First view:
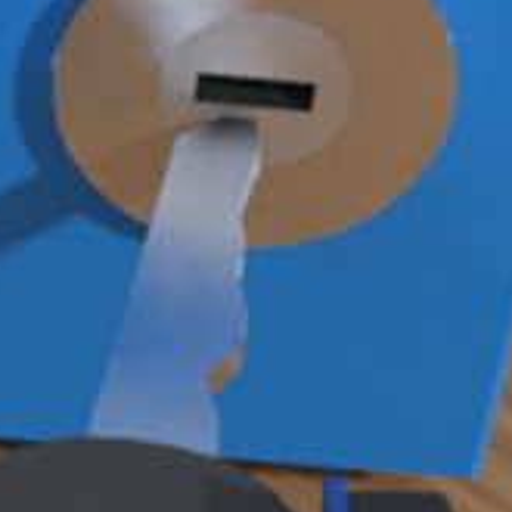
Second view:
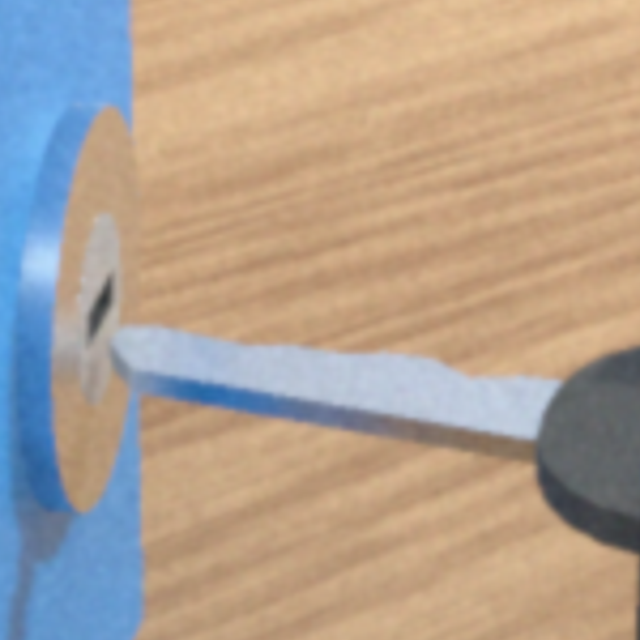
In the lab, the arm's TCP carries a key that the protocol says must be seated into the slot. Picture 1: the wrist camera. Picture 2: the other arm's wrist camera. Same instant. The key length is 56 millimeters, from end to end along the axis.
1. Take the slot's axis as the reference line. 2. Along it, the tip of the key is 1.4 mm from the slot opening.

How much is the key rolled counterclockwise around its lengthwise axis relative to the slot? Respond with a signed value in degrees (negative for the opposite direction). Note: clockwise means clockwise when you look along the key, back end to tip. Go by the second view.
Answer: +6
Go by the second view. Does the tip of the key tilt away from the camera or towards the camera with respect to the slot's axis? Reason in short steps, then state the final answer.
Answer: If it were straight, the key would be seen about 78° from end-on
It's seen about 68° from end-on
Its back end leans 78 - 68 = 10° towards the camera, so its tip points away from the camera
Answer: Away
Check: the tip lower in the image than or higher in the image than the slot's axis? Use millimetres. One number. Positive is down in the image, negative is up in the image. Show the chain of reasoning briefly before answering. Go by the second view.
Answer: Tip at (116, 345), slot at (99, 309)
Gap along the axis ≈ 1.4 mm
Pushed straight in, it lands at (97, 344)
Its miss has a component of 35.2 px down in the image
Scale that way ≈ 13.87 px/mm
Offset = 35.2 / 13.87 = 2.5 mm
Answer: +2.5
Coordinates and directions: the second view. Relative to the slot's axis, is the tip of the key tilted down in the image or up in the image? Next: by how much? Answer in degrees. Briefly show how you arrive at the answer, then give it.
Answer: Tip at (116, 345)
30 mm back along its center line: (514, 415)
If it were straight, that would be at (531, 375)
The difference has a component of 40.5 px down in the image
At about 14.31 px/mm, that's 40.5 / 14.31 = 2.8 mm
Its back end leans asin(2.8 / 30) = 5° that way, so its tip points up in the image
Answer: Up, 5°
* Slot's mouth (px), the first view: (254, 92)
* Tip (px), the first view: (239, 128)
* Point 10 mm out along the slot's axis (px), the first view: (261, 182)
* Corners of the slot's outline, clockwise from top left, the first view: (197, 71), (317, 83), (311, 112), (192, 101)
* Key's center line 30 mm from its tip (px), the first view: (159, 430)
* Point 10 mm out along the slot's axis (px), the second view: (236, 318)
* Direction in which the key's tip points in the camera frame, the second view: [-0.94, -0.15, 0.31]
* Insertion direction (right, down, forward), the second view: [-0.99, -0.07, 0.14]
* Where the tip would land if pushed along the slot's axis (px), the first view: (238, 117)
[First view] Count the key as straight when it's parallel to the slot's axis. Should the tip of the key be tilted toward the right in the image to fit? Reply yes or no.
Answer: no
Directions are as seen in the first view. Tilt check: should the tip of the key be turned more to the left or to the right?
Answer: left
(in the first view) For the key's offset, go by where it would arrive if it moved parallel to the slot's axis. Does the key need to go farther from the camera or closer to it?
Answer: Closer to the camera, by 2.2 mm.
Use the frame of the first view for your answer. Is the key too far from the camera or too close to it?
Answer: Too far from the camera, by 2.2 mm.
